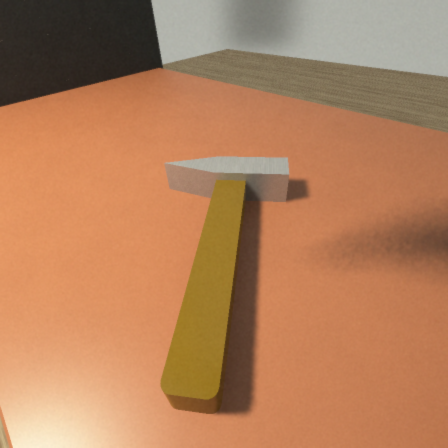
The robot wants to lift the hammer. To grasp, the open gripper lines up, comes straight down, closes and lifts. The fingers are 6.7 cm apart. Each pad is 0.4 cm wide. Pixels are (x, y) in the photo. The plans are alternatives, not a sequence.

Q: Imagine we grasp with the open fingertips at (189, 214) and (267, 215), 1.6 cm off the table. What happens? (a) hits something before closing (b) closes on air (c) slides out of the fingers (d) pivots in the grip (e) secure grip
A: d

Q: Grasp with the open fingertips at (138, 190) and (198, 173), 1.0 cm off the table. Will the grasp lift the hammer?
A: No.
